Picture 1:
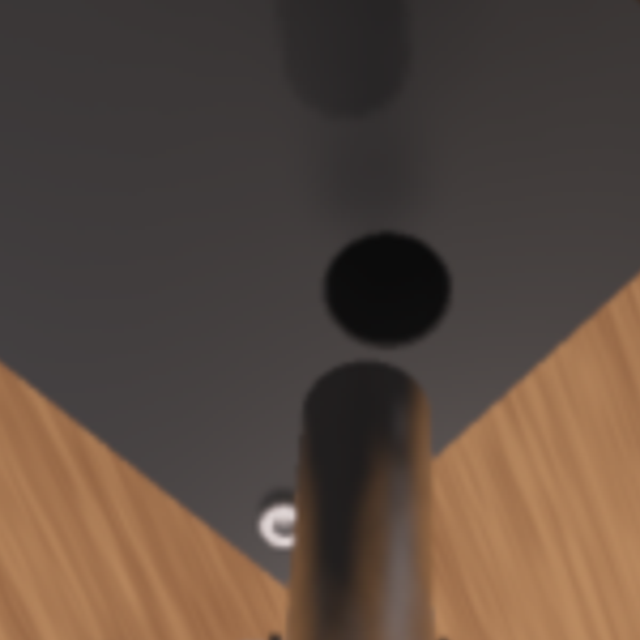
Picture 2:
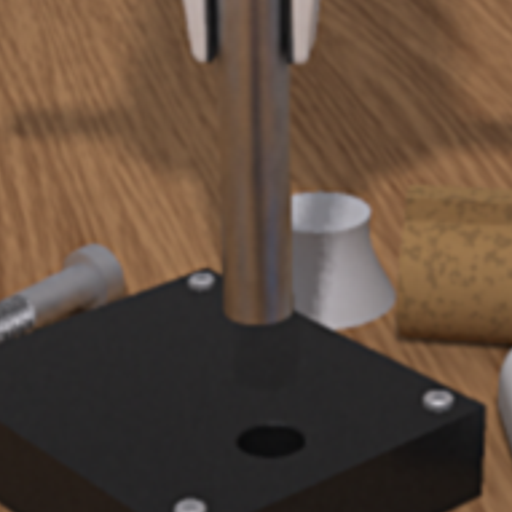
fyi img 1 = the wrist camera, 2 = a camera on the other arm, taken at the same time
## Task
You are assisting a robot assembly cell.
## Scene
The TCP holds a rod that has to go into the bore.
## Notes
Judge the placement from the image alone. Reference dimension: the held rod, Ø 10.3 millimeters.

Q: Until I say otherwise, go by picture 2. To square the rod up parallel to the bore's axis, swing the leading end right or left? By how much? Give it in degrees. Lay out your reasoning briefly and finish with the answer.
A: Leading end at (258, 309)
30 mm back along its center line: (254, 117)
If it were straight, that would be at (254, 117)
The difference has a component of 0.0 px right
At about 7.06 px/mm, that's 0.0 / 7.06 = 0.0 mm
Its tail end leans asin(0.0 / 30) = 0° that way
Answer: 0°

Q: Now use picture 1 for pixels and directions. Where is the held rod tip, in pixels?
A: (366, 418)

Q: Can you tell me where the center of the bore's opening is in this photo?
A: (387, 291)

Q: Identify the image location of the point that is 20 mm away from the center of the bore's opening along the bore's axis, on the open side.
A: (385, 401)

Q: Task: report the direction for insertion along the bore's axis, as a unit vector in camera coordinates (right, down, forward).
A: [0.05, -0.51, 0.86]

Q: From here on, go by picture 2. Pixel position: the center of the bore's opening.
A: (271, 439)

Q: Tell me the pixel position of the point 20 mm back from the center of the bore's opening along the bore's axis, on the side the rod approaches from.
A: (268, 324)

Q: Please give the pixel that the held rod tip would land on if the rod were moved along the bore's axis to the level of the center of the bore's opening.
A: (261, 439)

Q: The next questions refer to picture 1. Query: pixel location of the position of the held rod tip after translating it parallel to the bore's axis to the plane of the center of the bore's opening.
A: (370, 292)
